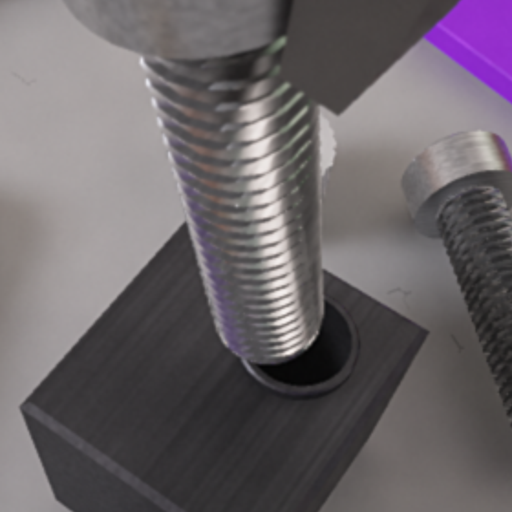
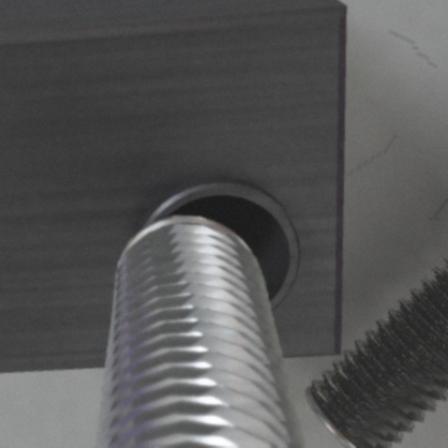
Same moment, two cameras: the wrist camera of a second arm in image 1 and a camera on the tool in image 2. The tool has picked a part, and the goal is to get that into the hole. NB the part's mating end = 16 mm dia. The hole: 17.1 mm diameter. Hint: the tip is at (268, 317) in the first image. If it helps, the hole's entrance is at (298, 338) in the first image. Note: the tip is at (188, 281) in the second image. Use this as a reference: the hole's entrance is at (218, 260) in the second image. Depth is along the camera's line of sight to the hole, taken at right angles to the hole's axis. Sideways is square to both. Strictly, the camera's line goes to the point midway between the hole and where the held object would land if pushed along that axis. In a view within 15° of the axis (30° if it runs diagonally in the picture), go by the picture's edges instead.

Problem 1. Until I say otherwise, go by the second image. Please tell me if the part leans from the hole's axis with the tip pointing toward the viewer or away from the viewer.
away
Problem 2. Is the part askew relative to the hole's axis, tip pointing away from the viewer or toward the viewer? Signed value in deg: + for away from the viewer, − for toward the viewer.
+8.5
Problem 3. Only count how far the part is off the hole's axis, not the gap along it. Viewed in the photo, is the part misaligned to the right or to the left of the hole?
Left
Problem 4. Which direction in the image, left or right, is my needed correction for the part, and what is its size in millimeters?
Right, 4 mm
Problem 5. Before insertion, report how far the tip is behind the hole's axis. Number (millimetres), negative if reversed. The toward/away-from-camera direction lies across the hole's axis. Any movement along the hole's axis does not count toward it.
-5
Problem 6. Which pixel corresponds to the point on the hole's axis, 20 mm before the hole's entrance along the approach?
(261, 355)
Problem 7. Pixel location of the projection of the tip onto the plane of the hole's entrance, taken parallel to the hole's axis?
(171, 237)
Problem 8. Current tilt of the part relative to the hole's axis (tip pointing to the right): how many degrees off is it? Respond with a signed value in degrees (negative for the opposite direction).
+6.6
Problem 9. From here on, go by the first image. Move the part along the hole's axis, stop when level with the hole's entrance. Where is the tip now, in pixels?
(261, 351)
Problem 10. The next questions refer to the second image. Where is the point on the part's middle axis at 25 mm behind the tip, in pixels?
(195, 400)
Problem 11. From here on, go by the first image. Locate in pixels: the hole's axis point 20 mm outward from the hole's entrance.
(318, 268)
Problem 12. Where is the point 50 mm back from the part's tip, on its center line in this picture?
(233, 78)
